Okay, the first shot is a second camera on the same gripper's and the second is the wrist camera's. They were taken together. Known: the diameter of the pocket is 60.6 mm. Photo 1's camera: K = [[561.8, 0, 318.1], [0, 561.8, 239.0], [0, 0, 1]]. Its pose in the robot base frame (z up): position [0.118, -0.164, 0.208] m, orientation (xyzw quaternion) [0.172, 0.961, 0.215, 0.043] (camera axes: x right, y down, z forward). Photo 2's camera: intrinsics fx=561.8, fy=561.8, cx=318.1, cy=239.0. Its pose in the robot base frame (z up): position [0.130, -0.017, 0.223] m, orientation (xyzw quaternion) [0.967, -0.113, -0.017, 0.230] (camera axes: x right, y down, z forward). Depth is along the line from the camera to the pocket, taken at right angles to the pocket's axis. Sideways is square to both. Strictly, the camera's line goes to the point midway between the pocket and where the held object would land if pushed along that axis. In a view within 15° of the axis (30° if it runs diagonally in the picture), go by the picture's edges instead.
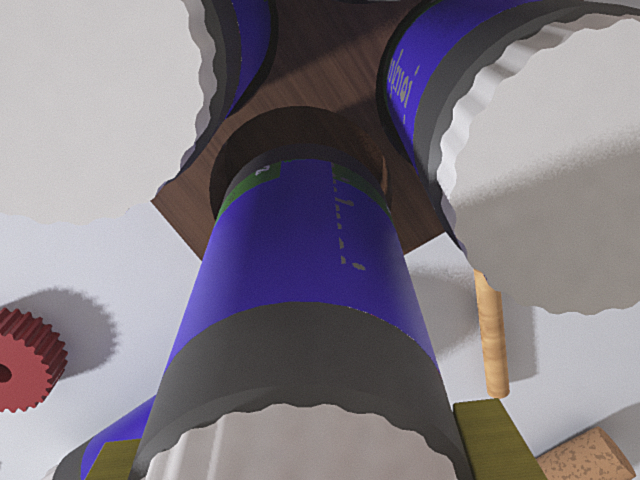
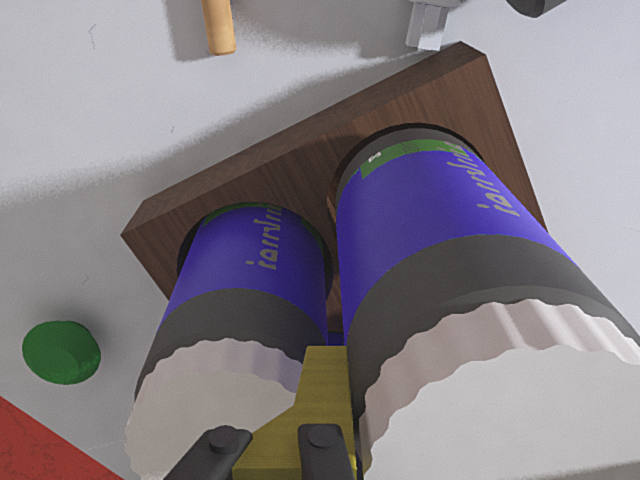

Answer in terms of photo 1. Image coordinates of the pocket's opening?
[300, 197]

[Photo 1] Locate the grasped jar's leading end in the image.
[305, 221]

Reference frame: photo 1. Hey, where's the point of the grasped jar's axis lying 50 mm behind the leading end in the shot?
[304, 311]

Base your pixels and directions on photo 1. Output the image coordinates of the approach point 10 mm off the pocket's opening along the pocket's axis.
[299, 209]

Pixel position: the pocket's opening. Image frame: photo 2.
[409, 204]

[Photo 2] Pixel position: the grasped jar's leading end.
[411, 202]

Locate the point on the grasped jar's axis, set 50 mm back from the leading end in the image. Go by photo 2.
[439, 270]

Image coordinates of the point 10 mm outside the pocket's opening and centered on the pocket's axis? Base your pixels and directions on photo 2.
[414, 215]

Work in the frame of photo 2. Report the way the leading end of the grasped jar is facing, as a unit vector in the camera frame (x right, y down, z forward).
[0.00, -0.42, 0.91]

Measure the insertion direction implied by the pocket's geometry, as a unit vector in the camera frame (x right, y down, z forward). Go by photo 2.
[-0.02, -0.45, 0.89]

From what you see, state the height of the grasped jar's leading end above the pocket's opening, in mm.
9.8 mm

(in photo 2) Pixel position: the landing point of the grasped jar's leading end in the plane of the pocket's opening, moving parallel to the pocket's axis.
[407, 192]

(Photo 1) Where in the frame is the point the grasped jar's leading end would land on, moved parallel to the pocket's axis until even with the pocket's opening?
[306, 210]

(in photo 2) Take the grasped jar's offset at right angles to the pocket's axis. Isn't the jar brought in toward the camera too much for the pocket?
Yes

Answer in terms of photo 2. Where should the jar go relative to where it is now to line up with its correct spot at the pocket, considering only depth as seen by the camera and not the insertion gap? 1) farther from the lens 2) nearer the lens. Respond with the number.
1

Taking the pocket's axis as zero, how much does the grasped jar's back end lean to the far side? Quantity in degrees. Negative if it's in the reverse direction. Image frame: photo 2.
-2

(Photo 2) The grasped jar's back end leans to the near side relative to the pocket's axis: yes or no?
Yes

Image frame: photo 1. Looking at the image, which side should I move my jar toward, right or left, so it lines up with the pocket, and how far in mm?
Left, 2.2 mm

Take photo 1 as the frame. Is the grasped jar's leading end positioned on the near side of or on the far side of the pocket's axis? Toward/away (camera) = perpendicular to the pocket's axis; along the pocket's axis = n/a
Far side

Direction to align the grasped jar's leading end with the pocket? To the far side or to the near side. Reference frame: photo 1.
Near side
